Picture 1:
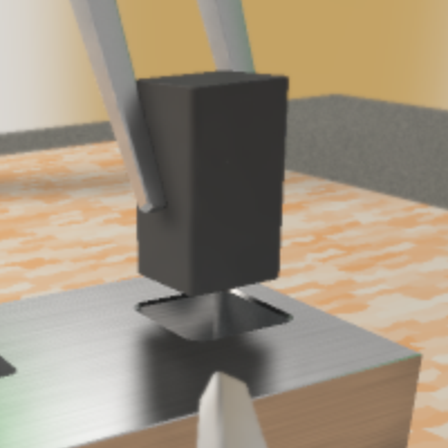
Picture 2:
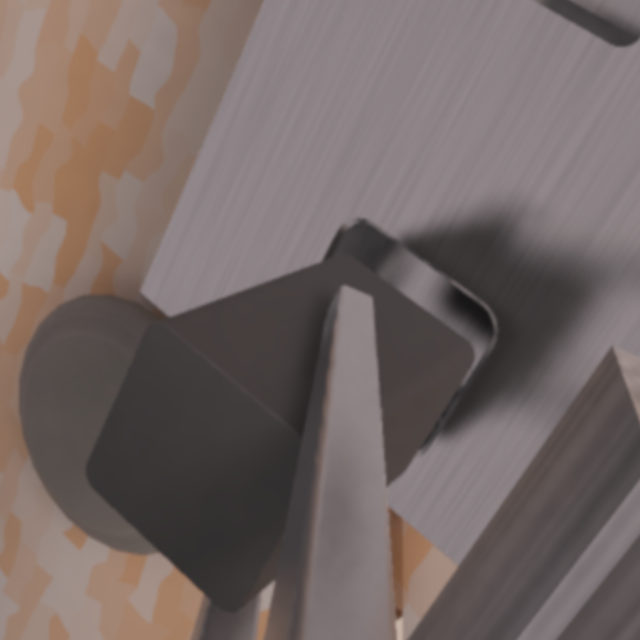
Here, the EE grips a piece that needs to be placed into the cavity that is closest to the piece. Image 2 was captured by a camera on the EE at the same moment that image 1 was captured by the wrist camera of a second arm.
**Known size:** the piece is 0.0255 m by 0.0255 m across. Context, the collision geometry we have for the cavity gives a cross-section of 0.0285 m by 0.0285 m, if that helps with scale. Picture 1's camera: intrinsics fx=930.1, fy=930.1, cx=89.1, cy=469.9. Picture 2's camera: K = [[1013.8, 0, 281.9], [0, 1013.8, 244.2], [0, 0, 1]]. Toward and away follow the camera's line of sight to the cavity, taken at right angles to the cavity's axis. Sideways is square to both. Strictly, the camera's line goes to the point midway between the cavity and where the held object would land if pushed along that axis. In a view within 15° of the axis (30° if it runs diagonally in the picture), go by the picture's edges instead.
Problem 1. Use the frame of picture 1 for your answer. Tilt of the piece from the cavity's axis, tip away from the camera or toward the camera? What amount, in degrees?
toward, 1°
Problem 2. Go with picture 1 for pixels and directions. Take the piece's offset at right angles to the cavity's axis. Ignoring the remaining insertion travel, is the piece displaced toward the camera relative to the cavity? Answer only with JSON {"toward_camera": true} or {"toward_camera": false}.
{"toward_camera": false}
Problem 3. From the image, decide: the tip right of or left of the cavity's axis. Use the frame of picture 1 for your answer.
left
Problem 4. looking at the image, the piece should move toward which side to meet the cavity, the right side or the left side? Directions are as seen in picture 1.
the right side
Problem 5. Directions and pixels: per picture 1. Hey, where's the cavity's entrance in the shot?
(211, 312)
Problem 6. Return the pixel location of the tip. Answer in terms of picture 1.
(207, 275)
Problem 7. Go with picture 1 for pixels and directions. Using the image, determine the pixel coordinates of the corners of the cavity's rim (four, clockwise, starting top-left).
(130, 305), (225, 286), (296, 319), (196, 342)
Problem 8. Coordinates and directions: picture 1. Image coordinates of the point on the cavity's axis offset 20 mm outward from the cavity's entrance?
(215, 229)
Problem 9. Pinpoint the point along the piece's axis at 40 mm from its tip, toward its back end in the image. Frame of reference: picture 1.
(209, 95)
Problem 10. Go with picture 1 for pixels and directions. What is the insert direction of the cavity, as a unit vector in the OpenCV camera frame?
[0.02, 0.87, 0.49]
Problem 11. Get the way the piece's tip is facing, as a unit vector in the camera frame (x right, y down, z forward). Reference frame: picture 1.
[0.05, 0.88, 0.47]
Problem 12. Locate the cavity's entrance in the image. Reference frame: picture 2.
(382, 339)
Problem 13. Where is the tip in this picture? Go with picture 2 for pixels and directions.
(369, 365)
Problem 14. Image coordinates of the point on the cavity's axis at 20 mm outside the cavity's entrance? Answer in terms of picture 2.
(313, 373)
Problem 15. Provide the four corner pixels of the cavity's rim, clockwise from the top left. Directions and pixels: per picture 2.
(352, 213), (501, 322), (412, 464), (279, 354)
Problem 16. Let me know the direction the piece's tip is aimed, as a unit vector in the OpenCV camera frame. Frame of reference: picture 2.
[0.53, -0.17, 0.83]
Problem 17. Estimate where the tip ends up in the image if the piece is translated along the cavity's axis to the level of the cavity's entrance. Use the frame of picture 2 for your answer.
(396, 351)
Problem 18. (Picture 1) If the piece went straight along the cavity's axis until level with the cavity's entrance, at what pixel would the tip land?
(205, 308)
